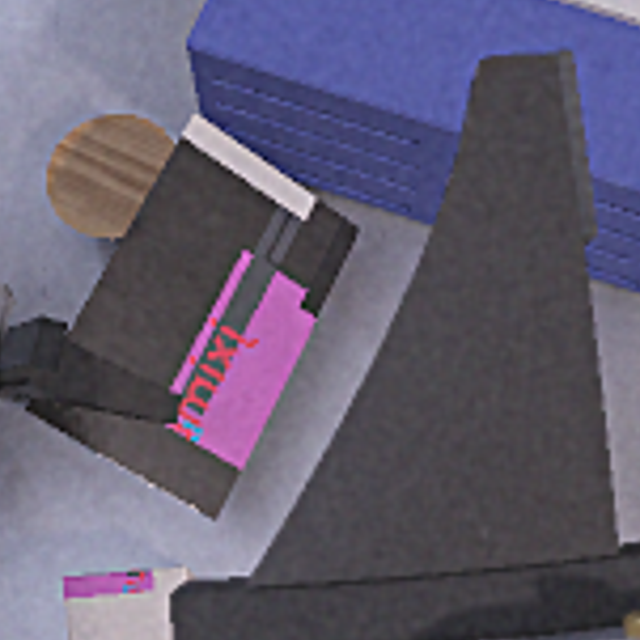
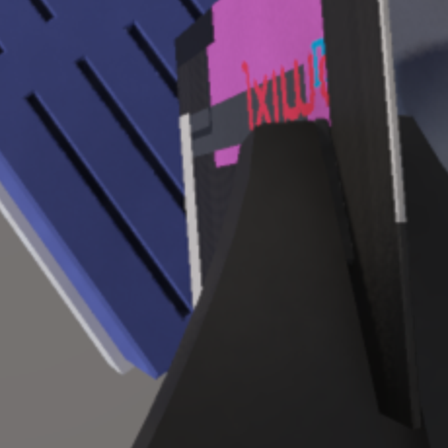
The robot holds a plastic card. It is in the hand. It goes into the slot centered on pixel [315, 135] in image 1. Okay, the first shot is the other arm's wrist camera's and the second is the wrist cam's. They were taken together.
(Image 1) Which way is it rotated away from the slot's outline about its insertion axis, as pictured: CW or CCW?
CW

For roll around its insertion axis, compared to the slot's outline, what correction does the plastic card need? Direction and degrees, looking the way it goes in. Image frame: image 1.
Counterclockwise 31°

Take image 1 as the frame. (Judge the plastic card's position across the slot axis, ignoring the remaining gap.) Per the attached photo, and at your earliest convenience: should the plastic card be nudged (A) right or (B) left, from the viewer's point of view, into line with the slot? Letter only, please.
A

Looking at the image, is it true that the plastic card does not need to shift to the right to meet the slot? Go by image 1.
No

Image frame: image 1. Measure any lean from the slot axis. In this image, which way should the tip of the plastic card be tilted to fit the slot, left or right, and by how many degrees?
Left, 4 degrees

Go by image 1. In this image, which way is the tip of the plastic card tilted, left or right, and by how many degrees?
Right, 4 degrees

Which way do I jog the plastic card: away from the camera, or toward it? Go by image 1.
toward

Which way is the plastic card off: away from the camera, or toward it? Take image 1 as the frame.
away

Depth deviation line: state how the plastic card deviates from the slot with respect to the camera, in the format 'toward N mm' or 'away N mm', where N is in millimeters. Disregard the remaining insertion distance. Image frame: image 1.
away 1 mm
